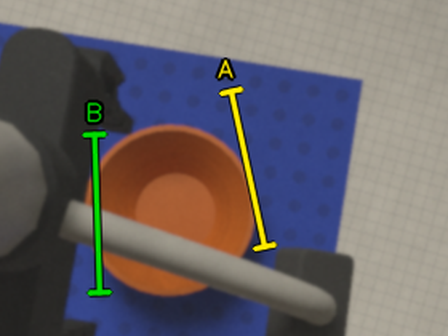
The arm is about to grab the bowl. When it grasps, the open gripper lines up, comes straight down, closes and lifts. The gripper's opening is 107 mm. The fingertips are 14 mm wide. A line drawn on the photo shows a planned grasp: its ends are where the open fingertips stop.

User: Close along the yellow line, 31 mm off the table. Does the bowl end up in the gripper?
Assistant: No
